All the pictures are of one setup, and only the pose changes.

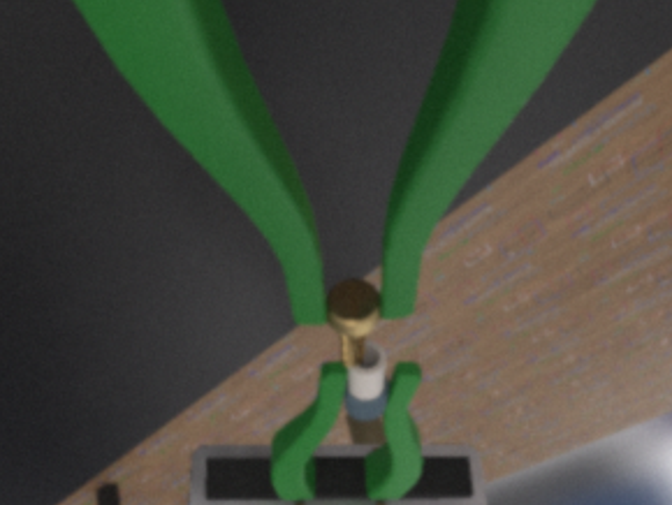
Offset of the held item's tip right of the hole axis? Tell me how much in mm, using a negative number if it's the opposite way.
-3.6
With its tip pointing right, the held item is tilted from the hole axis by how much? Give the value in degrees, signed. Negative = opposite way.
-1
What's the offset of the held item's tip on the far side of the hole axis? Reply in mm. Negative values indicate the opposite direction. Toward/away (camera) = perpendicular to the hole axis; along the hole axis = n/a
-0.1
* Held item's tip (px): (352, 357)

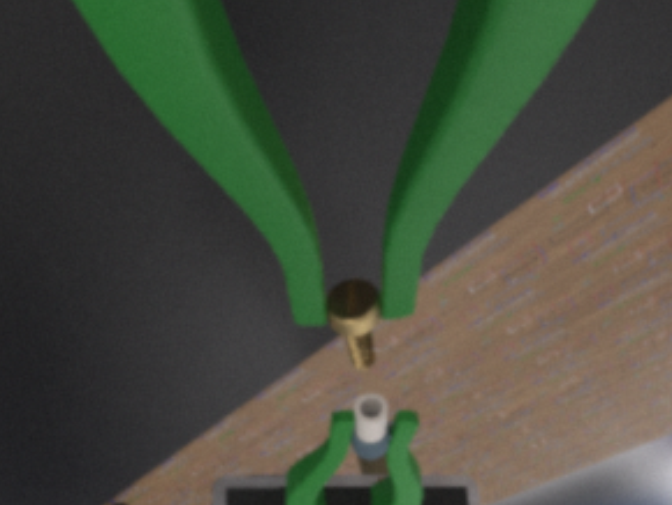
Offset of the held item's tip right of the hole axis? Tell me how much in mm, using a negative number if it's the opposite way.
-2.0
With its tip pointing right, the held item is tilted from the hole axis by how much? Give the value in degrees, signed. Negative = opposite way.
+6
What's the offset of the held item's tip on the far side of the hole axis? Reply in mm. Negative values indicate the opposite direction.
+0.7
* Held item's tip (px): (363, 359)

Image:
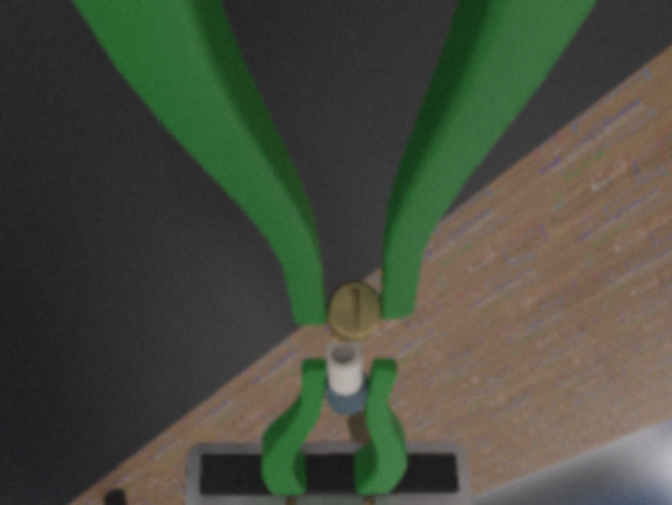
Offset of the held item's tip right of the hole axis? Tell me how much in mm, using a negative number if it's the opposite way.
0.0
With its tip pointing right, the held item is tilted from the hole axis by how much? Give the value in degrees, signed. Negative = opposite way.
-8
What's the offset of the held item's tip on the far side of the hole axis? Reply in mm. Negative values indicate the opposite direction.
+1.4
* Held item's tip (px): (341, 331)

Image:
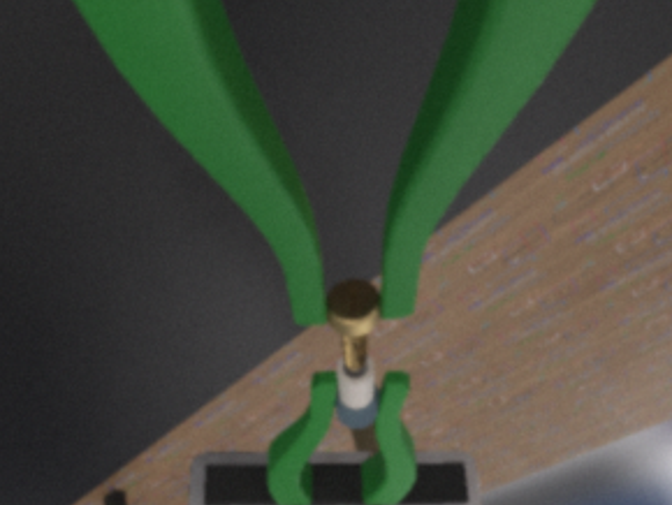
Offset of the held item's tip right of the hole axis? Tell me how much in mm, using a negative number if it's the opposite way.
0.0
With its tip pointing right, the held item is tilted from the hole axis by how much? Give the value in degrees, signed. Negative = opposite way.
0
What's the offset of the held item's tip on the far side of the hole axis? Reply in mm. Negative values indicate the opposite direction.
0.0
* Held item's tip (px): (355, 359)

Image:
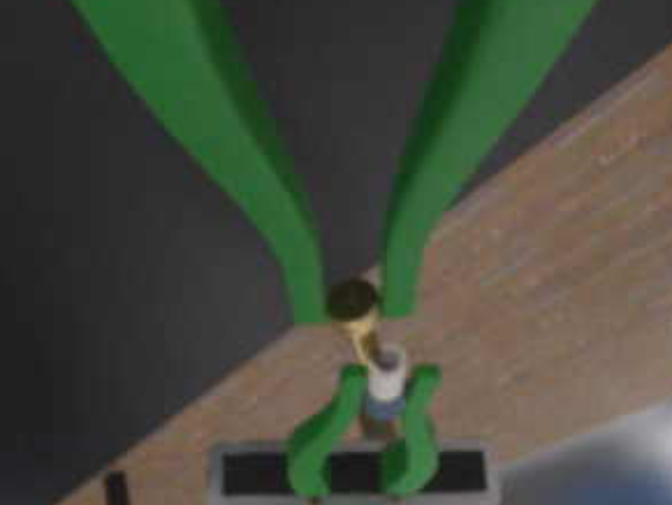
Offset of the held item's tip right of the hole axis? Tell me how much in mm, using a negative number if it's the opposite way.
-4.4
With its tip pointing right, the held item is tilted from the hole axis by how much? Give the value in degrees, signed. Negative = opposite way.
+10
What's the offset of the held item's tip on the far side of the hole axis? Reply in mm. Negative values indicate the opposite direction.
0.0
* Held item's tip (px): (369, 354)

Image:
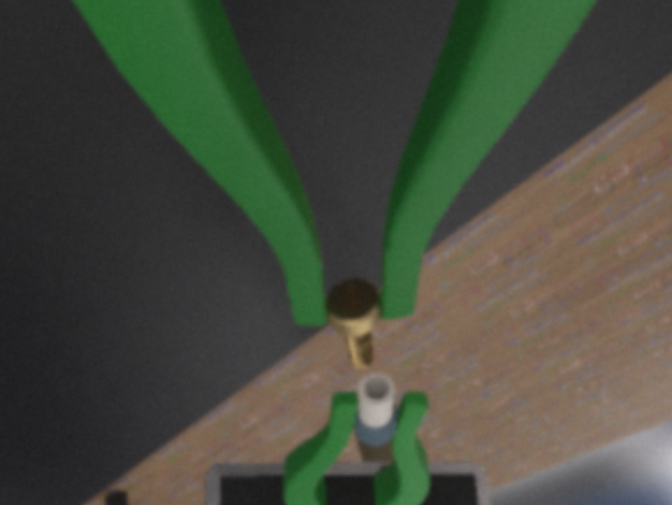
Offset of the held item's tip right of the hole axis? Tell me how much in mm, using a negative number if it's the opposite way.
-3.7
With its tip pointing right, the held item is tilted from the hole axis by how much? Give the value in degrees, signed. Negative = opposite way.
+5
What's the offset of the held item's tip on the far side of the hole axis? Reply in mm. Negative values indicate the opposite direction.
+3.2
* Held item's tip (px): (362, 358)

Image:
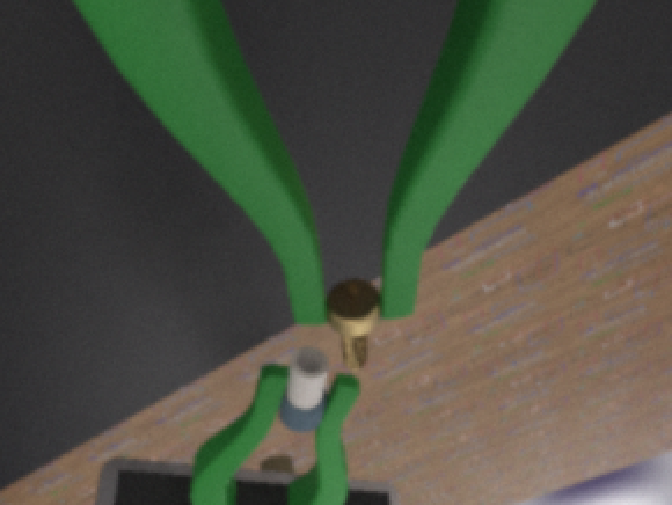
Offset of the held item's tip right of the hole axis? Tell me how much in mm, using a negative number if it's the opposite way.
+10.8
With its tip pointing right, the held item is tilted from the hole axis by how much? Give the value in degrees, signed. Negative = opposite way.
+11
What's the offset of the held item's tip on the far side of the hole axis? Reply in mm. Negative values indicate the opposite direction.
+3.5
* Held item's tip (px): (355, 359)

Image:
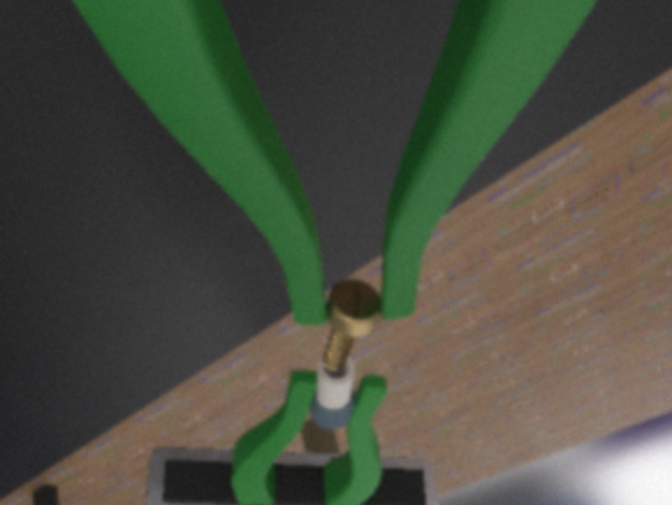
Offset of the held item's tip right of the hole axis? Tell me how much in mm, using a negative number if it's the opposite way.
-0.8
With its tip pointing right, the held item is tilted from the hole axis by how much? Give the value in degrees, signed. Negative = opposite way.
-8
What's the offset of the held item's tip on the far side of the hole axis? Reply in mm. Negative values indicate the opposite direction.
-0.8
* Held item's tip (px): (333, 360)
